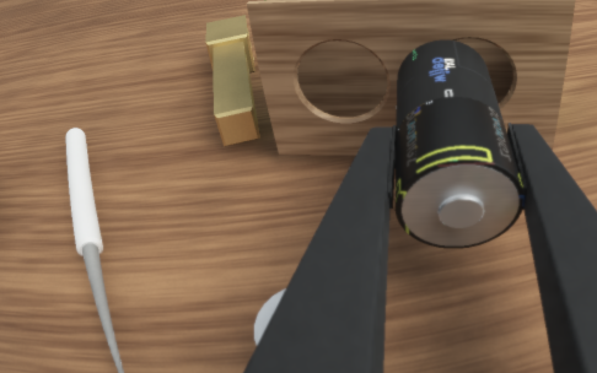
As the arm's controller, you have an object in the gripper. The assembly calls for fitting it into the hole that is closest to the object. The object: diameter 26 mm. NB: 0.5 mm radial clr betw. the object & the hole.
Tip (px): (442, 80)
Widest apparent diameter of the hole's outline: 93 px
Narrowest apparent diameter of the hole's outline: 78 px
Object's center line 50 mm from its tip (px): (460, 209)
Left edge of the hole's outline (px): (421, 87)
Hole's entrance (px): (467, 81)
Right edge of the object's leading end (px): (488, 74)
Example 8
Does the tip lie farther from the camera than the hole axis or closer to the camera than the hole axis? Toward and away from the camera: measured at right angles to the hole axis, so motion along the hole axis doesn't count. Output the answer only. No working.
Closer
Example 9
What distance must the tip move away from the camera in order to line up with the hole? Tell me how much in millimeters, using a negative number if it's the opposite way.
2.3
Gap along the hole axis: 1.5 mm
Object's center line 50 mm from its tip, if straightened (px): (452, 212)
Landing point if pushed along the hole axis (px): (442, 77)
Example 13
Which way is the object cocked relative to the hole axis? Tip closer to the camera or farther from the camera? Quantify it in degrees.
Farther, 1°
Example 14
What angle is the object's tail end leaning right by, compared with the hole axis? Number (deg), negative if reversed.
2
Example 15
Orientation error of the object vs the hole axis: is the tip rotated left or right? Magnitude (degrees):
Left, 2°
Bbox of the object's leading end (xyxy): [397, 39, 488, 117]
